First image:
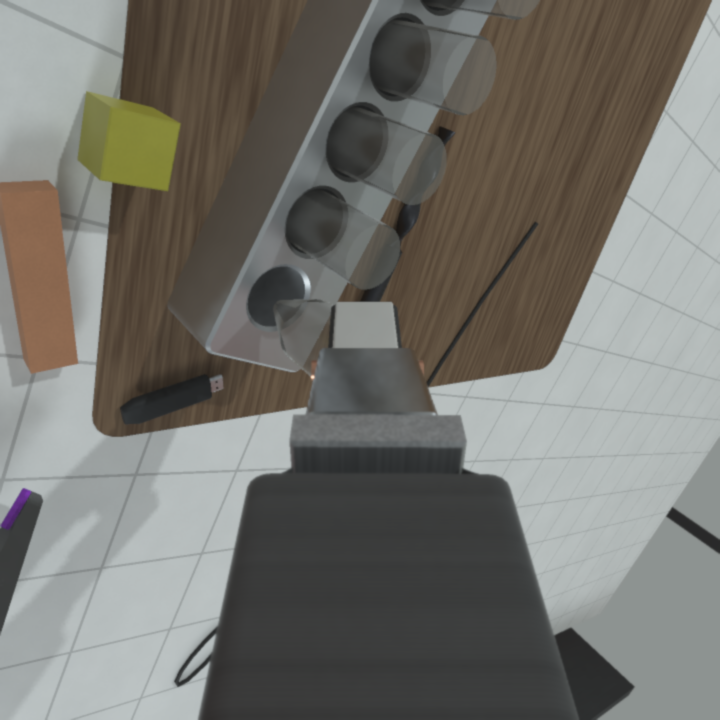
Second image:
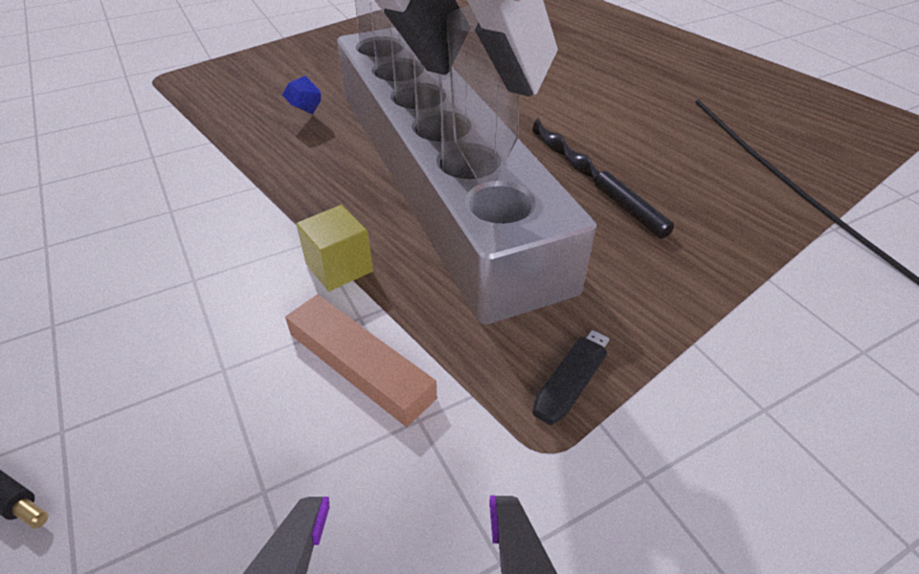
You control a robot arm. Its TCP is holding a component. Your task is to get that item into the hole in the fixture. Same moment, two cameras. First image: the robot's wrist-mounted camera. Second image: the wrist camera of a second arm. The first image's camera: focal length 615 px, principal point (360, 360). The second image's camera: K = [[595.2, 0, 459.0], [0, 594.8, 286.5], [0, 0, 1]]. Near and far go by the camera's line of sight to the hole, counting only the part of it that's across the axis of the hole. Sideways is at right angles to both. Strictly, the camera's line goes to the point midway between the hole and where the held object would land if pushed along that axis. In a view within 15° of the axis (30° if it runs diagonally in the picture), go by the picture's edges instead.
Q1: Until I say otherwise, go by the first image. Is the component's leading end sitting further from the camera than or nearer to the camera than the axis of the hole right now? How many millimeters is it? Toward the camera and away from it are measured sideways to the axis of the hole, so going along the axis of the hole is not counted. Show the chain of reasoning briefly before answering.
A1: The first image: tip at (280, 307), hole at (279, 298)
The second image: tip at (487, 183), hole at (500, 201)
Let g be the gap along the axis, d the offset away from the first image's camera, and s the offset downward in the first image
s ≈ 2.3 mm
In the first image it looks 2.3 mm out along the axis: 0.65 g + 0.76 d - 0.01 s = 2.3
In the second image it looks -5.6 mm across the axis (right is positive): 0.98 d + 0.2 s = -5.6
Solving: g = 10.8 mm, d = -6.2 mm
=> Nearer, 6.2 mm

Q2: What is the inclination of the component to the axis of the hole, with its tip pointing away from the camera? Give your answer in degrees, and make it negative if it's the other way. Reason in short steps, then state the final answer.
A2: If it were straight, the component would be seen about 41° from end-on
It's seen about 38° from end-on
Its tail end leans 41 - 38 = 3° nearer to the camera, so its tip points further from the camera
=> 3

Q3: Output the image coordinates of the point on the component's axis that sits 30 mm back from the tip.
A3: (322, 340)

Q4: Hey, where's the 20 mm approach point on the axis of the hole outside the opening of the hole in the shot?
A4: (306, 320)

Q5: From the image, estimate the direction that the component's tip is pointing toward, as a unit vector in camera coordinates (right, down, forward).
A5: [-0.58, -0.44, 0.69]

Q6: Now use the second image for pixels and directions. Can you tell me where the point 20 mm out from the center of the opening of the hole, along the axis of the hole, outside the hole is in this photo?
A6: (502, 160)

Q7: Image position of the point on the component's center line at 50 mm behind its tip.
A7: (484, 62)

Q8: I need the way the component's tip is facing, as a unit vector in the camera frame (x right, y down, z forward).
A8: [0.05, 0.71, 0.70]

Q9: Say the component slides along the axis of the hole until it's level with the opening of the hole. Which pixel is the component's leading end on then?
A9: (486, 205)

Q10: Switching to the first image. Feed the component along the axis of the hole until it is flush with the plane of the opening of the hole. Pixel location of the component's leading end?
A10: (266, 295)

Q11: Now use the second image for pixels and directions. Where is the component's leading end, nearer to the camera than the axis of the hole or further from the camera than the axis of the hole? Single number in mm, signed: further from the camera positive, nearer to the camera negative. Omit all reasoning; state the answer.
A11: -3.4

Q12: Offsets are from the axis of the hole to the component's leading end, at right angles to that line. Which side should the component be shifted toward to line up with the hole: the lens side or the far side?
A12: the far side
